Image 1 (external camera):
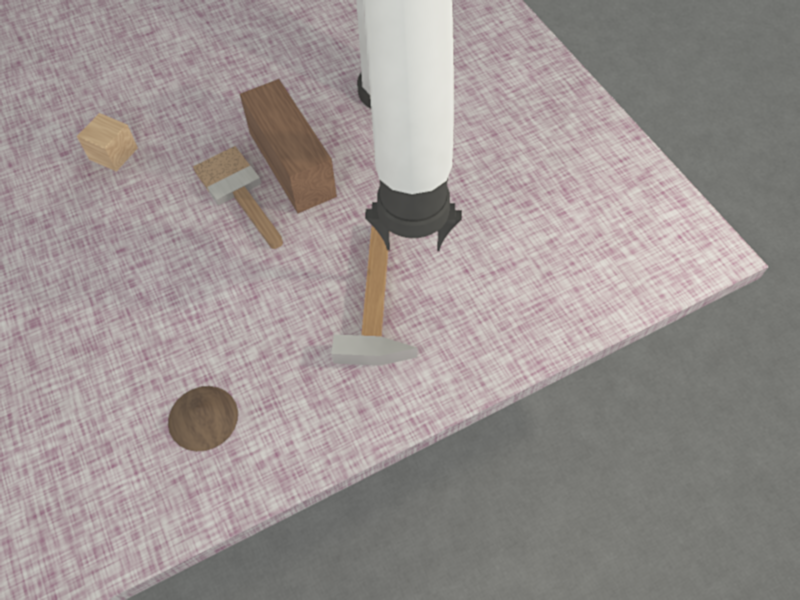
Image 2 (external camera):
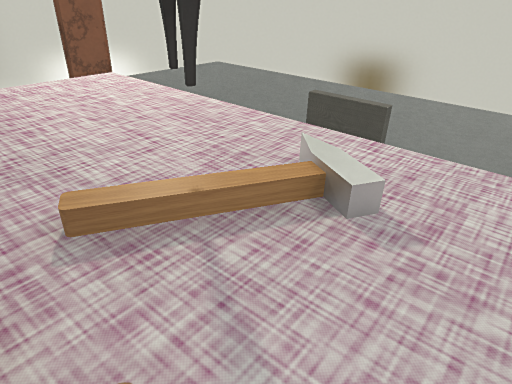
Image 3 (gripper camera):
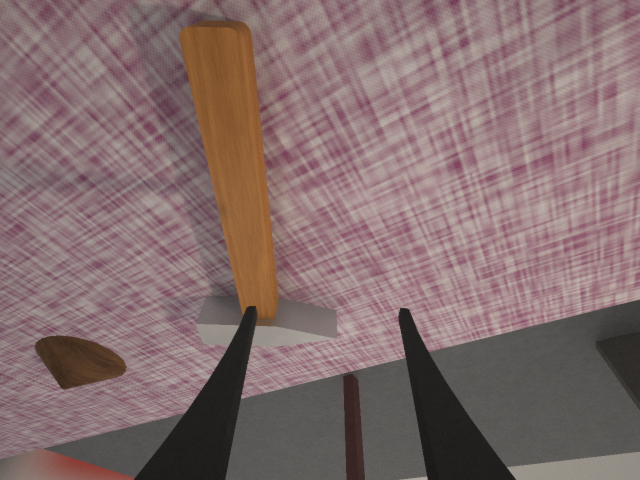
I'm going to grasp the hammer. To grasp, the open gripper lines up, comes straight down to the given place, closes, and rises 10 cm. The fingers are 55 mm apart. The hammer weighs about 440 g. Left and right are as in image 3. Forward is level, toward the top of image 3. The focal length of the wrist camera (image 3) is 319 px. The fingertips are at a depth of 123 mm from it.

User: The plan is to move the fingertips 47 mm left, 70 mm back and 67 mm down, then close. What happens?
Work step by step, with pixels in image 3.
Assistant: Open fingertips: [218, 293] and [298, 294]
Their height above the table: 12 mm
Way in: clear.
The fingers overlap it by 7 mm from their tips.
Width at the pads: 22 mm
Once gripped, the pads press on it head-on.
Weight: about 440 g
Center of mass: [256, 312], 21 mm horizontally from the middle of where it's gripped
The pads can hold that.
Answer: It's held firmly, and lifts cleanly.
